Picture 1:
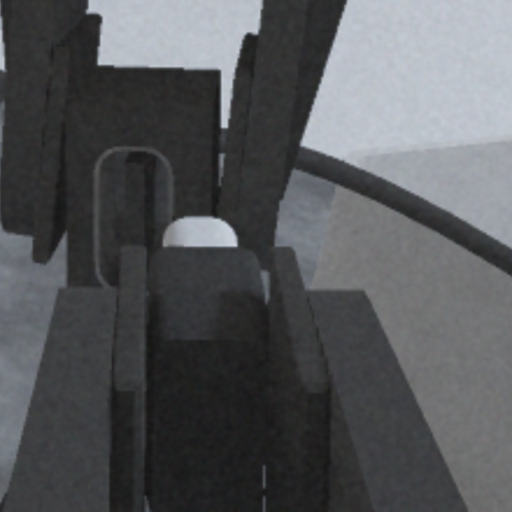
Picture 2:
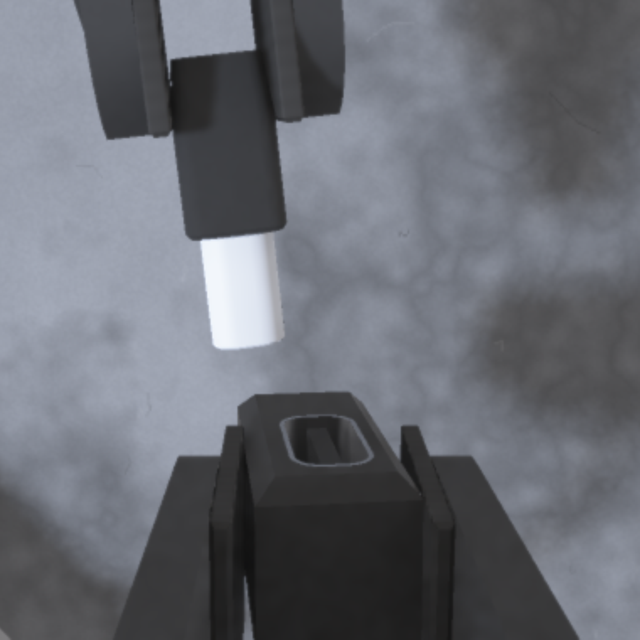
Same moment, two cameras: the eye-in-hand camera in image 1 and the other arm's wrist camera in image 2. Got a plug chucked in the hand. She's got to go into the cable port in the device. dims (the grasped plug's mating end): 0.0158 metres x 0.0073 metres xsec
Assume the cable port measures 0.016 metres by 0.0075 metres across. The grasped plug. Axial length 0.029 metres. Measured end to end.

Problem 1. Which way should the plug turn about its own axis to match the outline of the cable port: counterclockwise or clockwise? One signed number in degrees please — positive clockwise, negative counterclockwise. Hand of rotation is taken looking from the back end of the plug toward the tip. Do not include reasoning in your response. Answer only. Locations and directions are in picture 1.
-1

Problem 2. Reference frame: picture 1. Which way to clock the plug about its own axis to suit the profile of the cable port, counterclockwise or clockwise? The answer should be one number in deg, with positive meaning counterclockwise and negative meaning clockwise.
+1

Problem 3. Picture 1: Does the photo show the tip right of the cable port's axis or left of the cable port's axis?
right

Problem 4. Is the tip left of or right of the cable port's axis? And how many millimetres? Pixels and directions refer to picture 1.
8.3 mm right
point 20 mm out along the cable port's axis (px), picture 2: (323, 251)
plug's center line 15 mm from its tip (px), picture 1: (203, 360)
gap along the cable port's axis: 11.5 mm
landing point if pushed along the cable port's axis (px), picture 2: (247, 434)
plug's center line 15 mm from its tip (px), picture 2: (230, 190)

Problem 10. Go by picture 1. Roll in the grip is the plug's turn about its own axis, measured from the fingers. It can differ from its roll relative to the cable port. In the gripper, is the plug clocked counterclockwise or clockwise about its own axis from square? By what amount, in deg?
1° clockwise
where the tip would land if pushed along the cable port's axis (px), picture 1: (206, 247)
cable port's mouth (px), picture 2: (324, 439)

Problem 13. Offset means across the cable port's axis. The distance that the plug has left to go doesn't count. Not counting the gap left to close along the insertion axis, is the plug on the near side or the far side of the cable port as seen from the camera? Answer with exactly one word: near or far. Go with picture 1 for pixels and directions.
far

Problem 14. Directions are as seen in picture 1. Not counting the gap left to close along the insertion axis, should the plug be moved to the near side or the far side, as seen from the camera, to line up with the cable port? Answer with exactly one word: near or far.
near
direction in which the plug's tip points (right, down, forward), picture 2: [0.11, 0.98, 0.15]

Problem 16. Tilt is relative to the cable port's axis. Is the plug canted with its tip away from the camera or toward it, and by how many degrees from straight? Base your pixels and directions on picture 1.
Tip away from the camera, 3°

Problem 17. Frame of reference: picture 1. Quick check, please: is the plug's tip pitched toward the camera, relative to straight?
No
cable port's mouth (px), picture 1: (133, 221)

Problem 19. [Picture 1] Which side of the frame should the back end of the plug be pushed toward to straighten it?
Left

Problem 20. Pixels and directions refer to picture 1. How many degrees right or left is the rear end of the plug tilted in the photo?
5° right.
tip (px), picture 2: (246, 329)
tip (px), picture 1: (198, 293)
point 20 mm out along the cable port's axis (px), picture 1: (106, 301)

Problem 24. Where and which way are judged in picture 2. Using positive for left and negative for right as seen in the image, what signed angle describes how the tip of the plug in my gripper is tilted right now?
-6°

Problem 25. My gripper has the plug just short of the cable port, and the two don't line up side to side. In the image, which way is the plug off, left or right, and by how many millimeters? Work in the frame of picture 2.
Left, 8.2 mm

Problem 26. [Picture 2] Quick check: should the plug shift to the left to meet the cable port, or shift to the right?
It should shift to the right.

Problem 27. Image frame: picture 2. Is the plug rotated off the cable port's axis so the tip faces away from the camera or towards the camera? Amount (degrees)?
3° away
